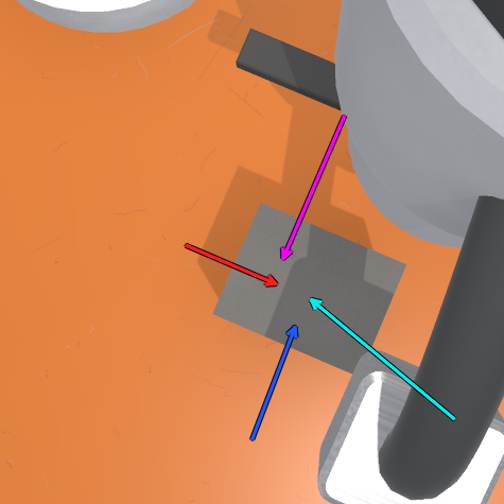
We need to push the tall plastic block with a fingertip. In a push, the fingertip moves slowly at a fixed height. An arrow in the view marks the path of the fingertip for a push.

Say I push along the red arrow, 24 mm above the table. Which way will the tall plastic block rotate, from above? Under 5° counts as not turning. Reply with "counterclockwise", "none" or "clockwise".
none
